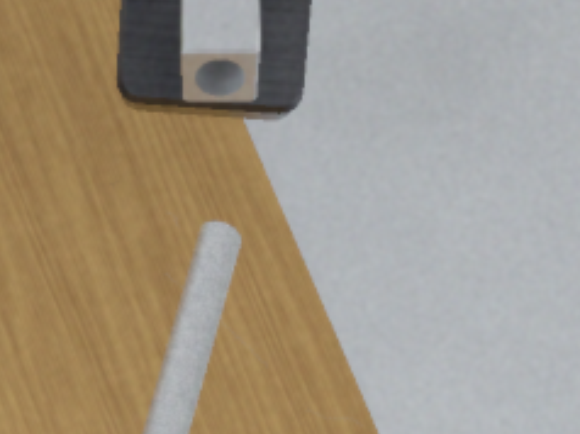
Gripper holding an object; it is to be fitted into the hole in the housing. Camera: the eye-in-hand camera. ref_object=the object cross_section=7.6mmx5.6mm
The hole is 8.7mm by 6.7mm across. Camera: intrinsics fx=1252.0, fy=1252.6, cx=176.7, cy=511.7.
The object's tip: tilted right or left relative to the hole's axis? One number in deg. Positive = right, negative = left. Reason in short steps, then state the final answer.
Tip at x=220, y=234
20 mm back along its center line: x=182, y=374
If it were straight, that would be at x=221, y=379
The difference has a component of 39.5 px left
At about 7.81 px/mm, that's 39.5 / 7.81 = 5.1 mm
Its rear end leans asin(5.1 / 20) = 15° that way, so its tip points right
So: 15

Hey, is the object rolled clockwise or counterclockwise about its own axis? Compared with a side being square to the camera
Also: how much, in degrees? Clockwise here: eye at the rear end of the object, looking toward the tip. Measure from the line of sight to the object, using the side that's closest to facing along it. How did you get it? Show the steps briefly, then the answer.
Across its tip, its midline runs from x=200, y=229 to x=241, y=238
Square to the camera, that would run from x=200, y=228 to x=241, y=240
So it's rolled about 8° counterclockwise
So: Counterclockwise, 8 deg

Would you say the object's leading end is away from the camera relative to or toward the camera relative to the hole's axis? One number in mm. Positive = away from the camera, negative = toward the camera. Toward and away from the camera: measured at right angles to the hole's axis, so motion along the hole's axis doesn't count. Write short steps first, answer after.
Tip at x=220, y=234, hole at x=220, y=78
Gap along the axis ≈ 20.5 mm
Pushed straight in, it lands at x=220, y=93
Its miss has a component of 15.8 px away from the camera
Scale that way ≈ 4.13 px/mm
Offset = 15.8 / 4.13 = 3.8 mm
So: 3.8

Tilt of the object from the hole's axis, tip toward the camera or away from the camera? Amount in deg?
Away, 1 deg

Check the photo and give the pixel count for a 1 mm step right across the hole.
7.6

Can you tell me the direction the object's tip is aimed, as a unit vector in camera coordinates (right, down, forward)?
[0.26, -0.94, 0.21]

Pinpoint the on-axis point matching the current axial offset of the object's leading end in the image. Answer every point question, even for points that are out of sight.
x=220, y=221
